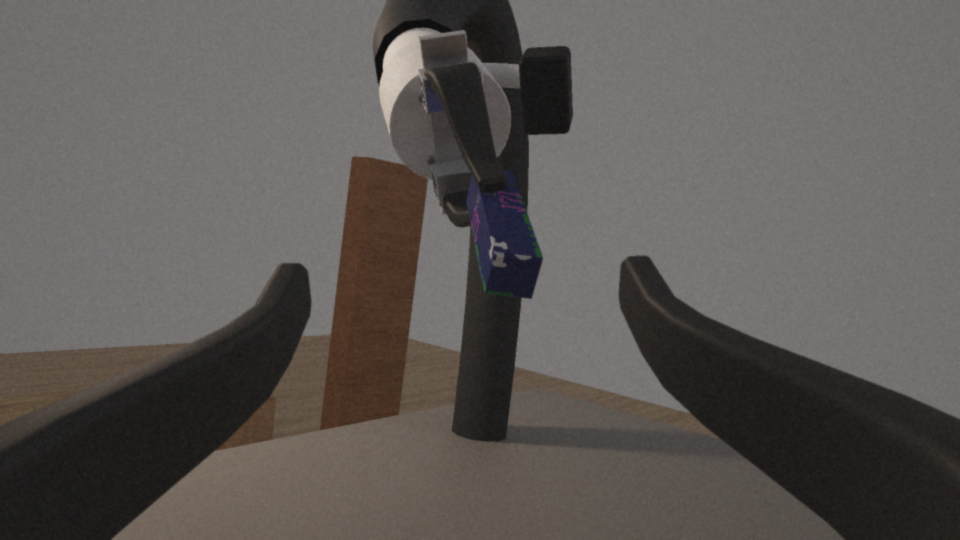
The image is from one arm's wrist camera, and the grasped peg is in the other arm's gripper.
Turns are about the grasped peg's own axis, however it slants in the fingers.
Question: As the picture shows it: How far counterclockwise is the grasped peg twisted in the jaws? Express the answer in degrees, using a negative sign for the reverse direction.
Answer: -16

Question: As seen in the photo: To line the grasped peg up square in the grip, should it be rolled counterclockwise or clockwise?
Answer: counterclockwise

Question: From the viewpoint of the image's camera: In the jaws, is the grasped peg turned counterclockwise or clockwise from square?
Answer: clockwise

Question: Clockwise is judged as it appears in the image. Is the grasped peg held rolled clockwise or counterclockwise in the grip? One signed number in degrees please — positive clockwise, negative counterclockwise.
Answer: 16
